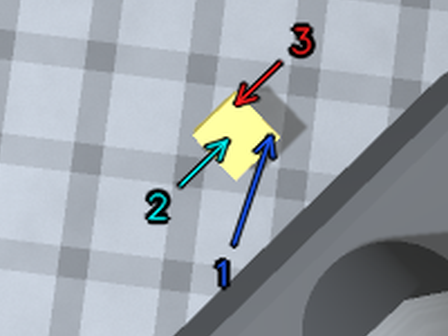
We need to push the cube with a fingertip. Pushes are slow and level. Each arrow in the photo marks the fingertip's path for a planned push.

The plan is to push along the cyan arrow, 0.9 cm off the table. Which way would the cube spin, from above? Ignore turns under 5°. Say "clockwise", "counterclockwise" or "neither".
neither
